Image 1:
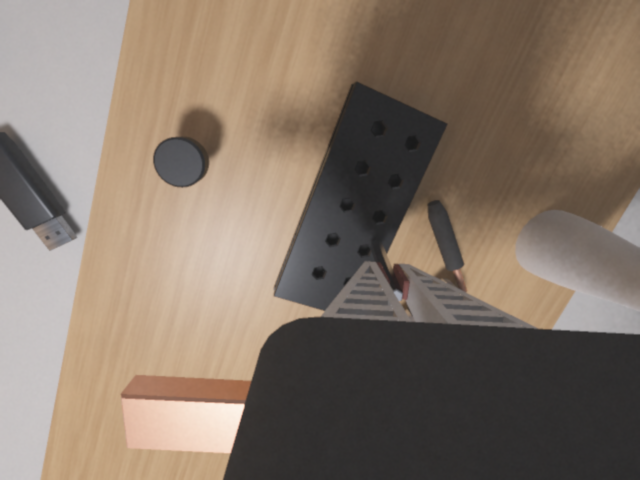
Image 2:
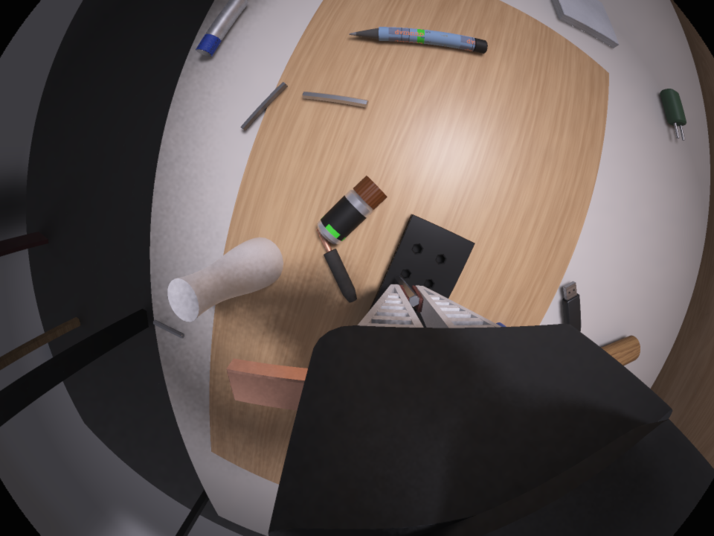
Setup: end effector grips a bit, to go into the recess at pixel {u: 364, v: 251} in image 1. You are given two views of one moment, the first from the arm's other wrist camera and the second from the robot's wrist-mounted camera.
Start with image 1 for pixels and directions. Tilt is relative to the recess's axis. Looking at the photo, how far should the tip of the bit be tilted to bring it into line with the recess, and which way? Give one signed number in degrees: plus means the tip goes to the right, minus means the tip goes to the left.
-7°
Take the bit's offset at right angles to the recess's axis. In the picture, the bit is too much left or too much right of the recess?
Too much right
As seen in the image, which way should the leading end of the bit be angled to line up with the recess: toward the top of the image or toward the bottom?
bottom
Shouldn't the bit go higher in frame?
No
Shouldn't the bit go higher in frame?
No
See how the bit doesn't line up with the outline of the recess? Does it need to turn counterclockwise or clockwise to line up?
clockwise
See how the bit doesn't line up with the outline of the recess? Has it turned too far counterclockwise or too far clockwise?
counterclockwise
